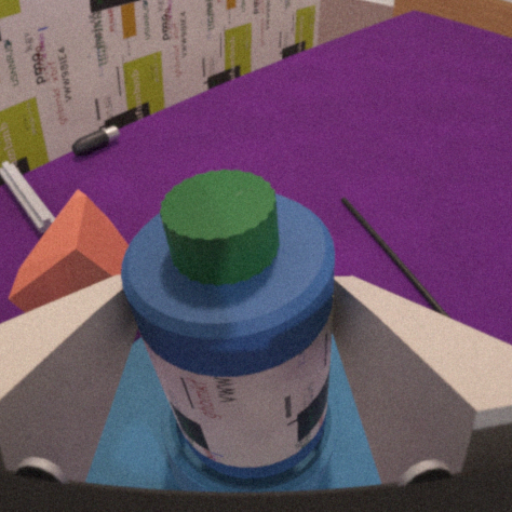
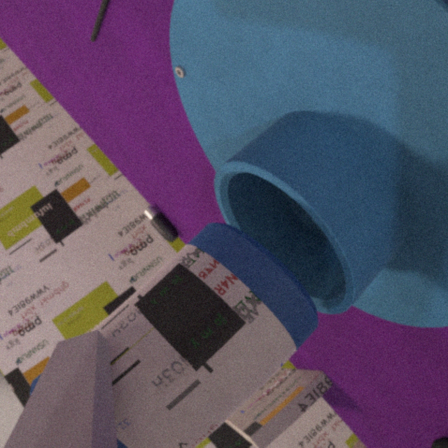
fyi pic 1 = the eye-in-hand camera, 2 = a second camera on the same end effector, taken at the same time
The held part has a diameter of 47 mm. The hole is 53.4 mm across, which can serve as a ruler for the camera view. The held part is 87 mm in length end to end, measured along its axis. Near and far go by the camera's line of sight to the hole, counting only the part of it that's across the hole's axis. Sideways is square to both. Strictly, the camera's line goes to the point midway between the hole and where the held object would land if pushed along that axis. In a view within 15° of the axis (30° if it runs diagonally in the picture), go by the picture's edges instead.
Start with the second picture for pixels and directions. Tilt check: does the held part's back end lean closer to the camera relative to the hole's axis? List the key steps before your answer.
If it were straight, the held part would be seen about 71° from end-on
It's seen about 76° from end-on
Its back end leans 76 - 71 = 5° farther from the camera, so its leading end points closer to the camera
So: No
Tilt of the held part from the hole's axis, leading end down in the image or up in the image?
Up
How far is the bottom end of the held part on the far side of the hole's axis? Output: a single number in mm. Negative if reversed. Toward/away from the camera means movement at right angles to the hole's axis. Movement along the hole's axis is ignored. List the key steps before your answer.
The second picture: leading end at (264, 273), hole at (278, 243)
The first picture: leading end at (253, 415), hole at (250, 415)
Let g be the gap along the axis, d the offset away from the second picture's camera, and s the offset downward in the second picture
s ≈ 4.2 mm
In the second picture it looks 9.3 mm out along the axis: 0.92 g + 0.39 d - 0.01 s = 9.3
In the first picture it looks 1.0 mm across the axis (right is positive): -0.75 d - 0.66 s = 1.0
Solving: g = 12.3 mm, d = -5.0 mm
So: -5.0
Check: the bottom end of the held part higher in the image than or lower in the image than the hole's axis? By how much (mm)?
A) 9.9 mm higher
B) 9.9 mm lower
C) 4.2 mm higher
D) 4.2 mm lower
D
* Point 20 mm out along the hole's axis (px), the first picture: (252, 386)
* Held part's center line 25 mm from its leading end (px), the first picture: (246, 374)
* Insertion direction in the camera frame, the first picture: [0.00, 0.82, 0.57]
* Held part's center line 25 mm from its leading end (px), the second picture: (206, 332)
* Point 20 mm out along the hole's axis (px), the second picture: (234, 282)
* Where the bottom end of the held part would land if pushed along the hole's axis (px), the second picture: (291, 248)
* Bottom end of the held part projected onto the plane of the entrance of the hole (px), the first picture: (252, 431)
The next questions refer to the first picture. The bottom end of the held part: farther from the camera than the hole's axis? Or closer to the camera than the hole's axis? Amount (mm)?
6.4 mm closer
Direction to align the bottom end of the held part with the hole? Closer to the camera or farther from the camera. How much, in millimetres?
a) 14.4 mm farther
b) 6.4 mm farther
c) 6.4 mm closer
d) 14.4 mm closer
b
